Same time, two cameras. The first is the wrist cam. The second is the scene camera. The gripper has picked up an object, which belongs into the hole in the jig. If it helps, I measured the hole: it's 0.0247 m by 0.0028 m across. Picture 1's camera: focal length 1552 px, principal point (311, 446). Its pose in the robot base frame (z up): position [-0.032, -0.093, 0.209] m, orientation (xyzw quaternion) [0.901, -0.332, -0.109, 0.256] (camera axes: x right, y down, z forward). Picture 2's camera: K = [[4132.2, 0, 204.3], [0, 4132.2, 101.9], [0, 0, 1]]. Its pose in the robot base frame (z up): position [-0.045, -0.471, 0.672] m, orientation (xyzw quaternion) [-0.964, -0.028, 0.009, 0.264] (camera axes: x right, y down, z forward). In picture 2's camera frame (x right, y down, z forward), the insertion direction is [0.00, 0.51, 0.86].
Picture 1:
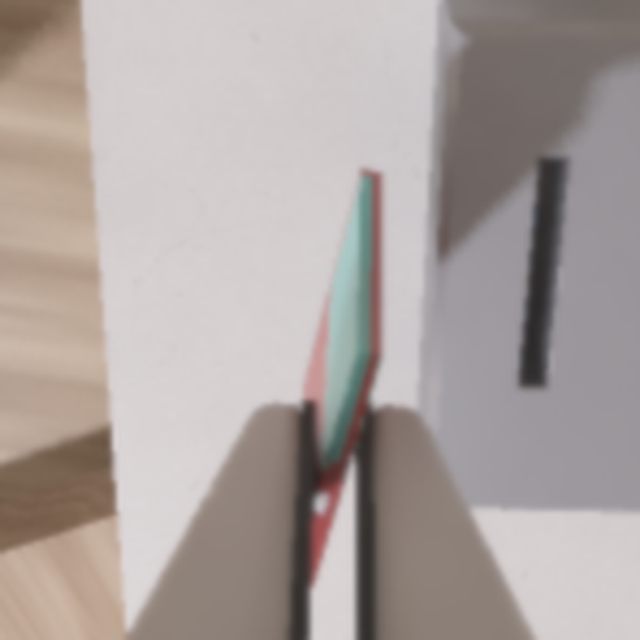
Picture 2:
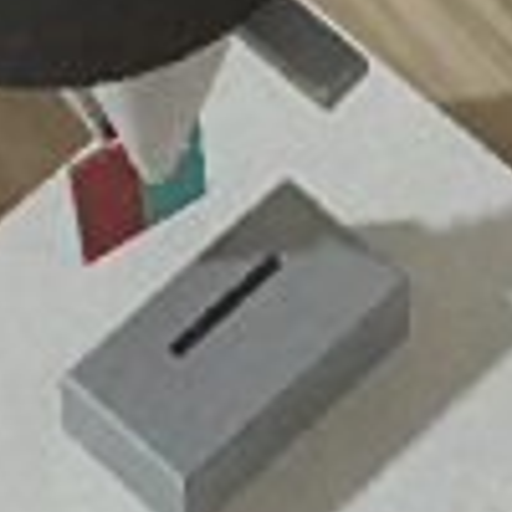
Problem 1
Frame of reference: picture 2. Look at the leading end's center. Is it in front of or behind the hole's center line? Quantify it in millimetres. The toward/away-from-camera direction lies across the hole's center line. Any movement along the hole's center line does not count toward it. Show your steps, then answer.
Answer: Picture 2: leading end at (143, 226), hole at (226, 304)
Picture 1: leading end at (341, 279), hole at (543, 278)
Let g be the gap along the axis, d the offset away from picture 2's camera, and s the offset to the right in picture 2
s ≈ -13.5 mm
In picture 2 it looks 12.8 mm out along the axis: 0.47 g + 0.88 d + 0.02 s = 12.8
In picture 1 it looks -4.3 mm out along the axis: 0.45 g - 0.78 d - 0.44 s = -4.3
Solving: g = 1.6 mm, d = 14.0 mm
Answer: Behind, 14.0 mm

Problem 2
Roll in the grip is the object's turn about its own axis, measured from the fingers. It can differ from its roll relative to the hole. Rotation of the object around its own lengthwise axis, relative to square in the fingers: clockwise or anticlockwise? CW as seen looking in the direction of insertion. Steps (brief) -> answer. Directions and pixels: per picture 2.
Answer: Across its leading end, its midline runs from (82, 263) to (204, 189)
Square in the fingers, that would run from (91, 273) to (194, 179)
So it's rolled about 12° clockwise
Answer: Clockwise

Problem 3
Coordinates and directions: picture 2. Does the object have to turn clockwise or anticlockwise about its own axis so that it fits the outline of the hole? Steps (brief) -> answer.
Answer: Across its leading end, its midline runs from (82, 263) to (204, 189)
Matched to the hole, that would run from (91, 273) to (194, 179)
So it's rolled about 12° clockwise
Answer: Anticlockwise

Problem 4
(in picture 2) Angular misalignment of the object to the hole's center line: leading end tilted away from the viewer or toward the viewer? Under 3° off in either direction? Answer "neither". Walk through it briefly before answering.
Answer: If it were straight, the object would be seen about 29° from end-on
It's seen about 27° from end-on
Its rear end leans 29 - 27 = 2° toward the viewer, so its leading end points away from the viewer
Answer: neither
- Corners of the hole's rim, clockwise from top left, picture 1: (539, 157), (570, 158), (546, 388), (518, 387)
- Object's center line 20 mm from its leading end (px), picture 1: (337, 394)
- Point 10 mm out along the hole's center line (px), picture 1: (554, 326)
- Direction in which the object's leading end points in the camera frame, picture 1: [0.04, -0.58, 0.81]
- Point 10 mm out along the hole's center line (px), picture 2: (226, 275)
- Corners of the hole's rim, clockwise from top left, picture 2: (167, 347), (273, 252), (285, 262), (179, 358)
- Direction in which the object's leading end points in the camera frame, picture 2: [0.05, 0.48, 0.88]
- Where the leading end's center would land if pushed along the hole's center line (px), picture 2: (143, 230)
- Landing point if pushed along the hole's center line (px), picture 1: (341, 272)
